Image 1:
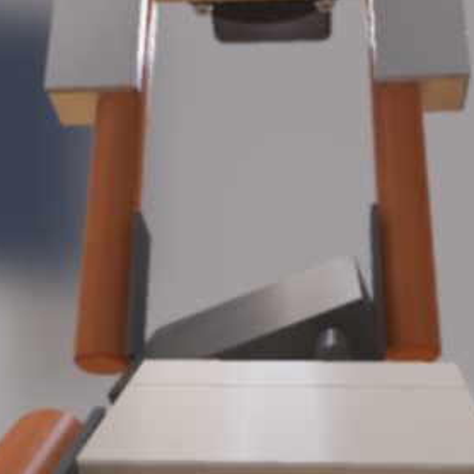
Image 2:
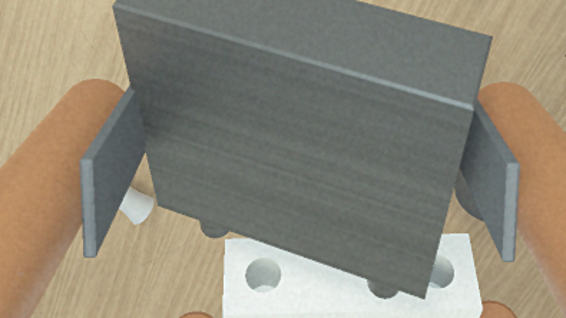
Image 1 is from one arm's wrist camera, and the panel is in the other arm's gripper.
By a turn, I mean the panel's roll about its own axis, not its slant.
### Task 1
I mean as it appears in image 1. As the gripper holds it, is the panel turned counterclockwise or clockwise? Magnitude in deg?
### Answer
counterclockwise, 19.7°
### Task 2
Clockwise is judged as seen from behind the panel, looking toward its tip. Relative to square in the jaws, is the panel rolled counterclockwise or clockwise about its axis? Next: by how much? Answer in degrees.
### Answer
clockwise, 19.7°
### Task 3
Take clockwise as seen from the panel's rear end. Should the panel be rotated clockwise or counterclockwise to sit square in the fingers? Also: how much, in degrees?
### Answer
counterclockwise, 19.7°
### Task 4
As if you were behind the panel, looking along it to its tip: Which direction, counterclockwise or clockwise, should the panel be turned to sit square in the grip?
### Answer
counterclockwise
